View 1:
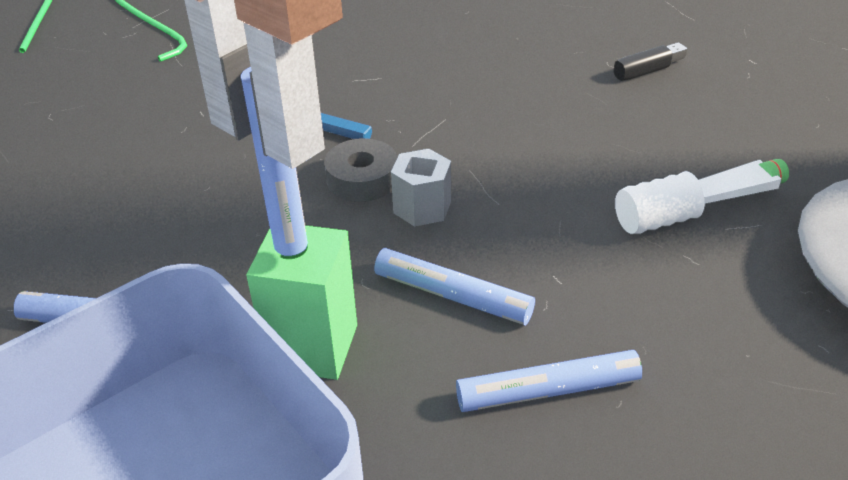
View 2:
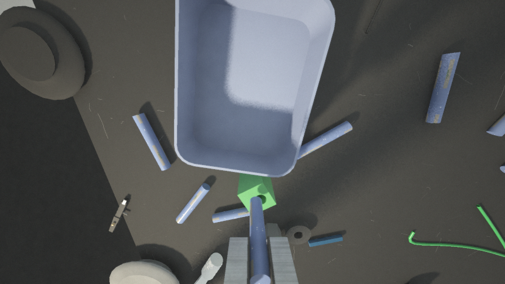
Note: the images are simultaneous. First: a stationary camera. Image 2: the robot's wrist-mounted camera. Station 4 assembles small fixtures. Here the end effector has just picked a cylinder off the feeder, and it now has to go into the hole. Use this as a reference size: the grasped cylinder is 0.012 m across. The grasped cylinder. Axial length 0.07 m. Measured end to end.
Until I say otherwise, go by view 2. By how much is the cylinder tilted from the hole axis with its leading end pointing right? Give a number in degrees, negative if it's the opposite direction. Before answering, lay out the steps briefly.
Leading end at [255, 201]
50 mm back along its center line: [258, 249]
If it were straight, that would be at [258, 249]
The difference has a component of 0.5 px right
At about 1.46 px/mm, that's 0.5 / 1.46 = 0.3 mm
Its tail end leans asin(0.3 / 50) = 0° that way
Answer: 0
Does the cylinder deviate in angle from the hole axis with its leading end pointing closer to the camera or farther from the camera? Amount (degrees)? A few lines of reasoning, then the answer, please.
If it were straight, the cylinder would be seen about 39° from end-on
It's seen about 39° from end-on
Its tail end leans 39 - 39 = 0°
Answer: 0 degrees
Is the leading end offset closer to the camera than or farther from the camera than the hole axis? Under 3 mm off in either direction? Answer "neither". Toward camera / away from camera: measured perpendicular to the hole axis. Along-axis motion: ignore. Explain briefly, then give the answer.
View 2: leading end at [255, 201], hole at [260, 199]
View 1: leading end at [290, 244], hole at [291, 248]
Let g be the gap along the axis, d the offset away from view 2's camera, and s the offset to the right in view 2
s ≈ -5.0 mm
In view 2 it looks 1.3 mm out along the axis: 0.62 g + 0.78 d + 0.02 s = 1.3
In view 1 it looks 0.0 mm across the axis (right is positive): 0.76 d - 0.65 s = 0.0
Solving: g = 7.6 mm, d = -4.3 mm
Answer: closer
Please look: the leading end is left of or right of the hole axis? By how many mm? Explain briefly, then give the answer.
Leading end at [255, 201], hole at [260, 199]
Gap along the axis ≈ 7.7 mm
Pushed straight in, it lands at [255, 196]
Its miss has a component of 4.9 px left
Scale that way ≈ 0.98 px/mm
Offset = 4.9 / 0.98 = 5.0 mm
Answer: left, 5.0 mm
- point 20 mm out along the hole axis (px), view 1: [284, 206]
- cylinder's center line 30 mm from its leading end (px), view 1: [278, 177]
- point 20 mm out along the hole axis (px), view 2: [261, 214]
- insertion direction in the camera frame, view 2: [0.00, -0.34, 0.94]
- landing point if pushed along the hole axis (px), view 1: [293, 259]
